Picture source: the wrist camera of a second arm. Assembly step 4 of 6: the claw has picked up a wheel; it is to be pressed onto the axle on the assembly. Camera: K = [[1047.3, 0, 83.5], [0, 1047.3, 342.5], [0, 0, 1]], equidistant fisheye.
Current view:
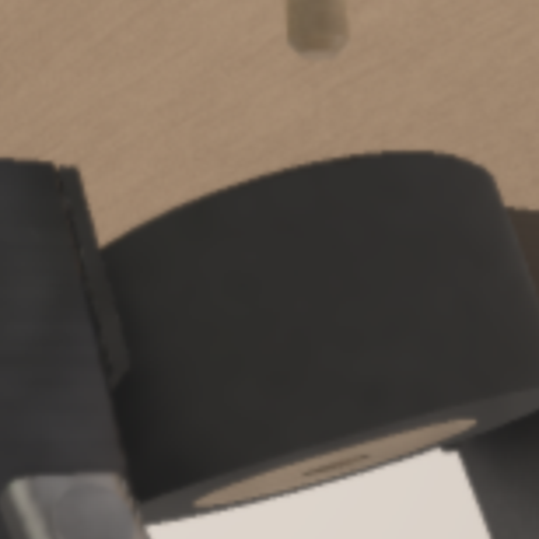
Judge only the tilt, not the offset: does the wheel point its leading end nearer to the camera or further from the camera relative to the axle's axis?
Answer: further

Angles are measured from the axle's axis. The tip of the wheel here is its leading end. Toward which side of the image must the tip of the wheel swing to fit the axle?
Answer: Right

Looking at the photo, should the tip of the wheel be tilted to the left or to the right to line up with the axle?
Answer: To the right.
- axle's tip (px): (319, 55)
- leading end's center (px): (273, 254)
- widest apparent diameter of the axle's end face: 38 px
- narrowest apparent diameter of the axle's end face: 10 px
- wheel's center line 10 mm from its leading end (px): (308, 369)
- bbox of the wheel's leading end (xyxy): [45, 144, 492, 335]
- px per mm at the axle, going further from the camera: 3.2
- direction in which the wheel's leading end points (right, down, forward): [-0.24, -0.94, 0.25]

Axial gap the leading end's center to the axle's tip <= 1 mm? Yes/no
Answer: no
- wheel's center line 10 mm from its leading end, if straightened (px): (273, 376)
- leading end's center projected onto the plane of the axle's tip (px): (269, 55)
